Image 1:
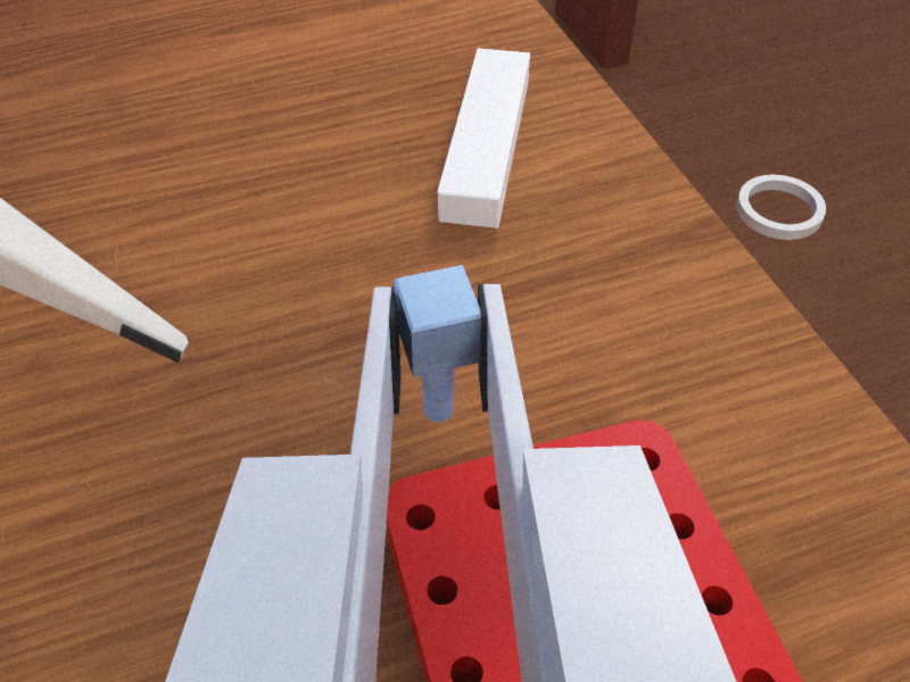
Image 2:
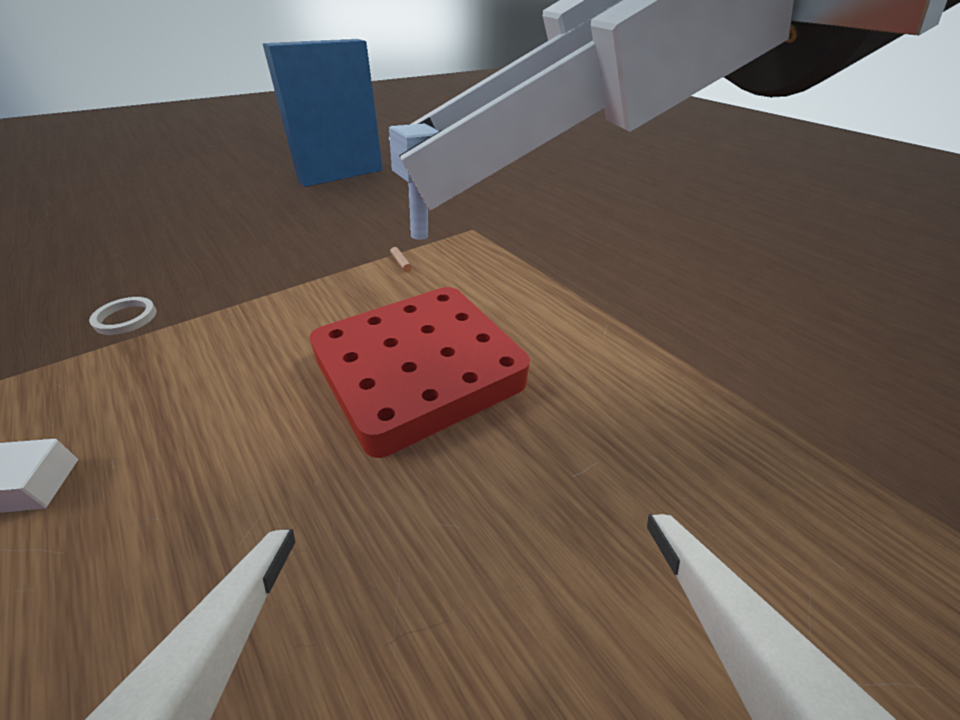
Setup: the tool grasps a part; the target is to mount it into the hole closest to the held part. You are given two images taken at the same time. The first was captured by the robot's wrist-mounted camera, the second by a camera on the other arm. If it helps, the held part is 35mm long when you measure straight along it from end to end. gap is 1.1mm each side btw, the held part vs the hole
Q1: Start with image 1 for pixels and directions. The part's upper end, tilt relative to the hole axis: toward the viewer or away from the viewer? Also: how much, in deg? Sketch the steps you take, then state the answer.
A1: If it were straight, the part would be seen about 36° from end-on
It's seen about 34° from end-on
Its upper end leans 36 - 34 = 2° toward the viewer, so its tip points away from the viewer
Answer: 2 deg toward
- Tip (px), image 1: (438, 409)
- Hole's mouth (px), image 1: (442, 590)
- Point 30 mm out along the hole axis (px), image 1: (440, 536)
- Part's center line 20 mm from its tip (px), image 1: (438, 348)
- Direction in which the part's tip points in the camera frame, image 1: [-0.01, 0.62, 0.79]
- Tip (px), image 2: (419, 235)
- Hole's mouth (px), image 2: (430, 394)
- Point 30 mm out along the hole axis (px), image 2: (426, 349)
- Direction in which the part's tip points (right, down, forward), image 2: [-0.06, 0.75, 0.66]
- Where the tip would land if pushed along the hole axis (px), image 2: (431, 393)
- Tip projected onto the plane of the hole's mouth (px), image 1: (444, 593)
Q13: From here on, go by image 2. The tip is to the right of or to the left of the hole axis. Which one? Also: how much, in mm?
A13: 0.7 mm right
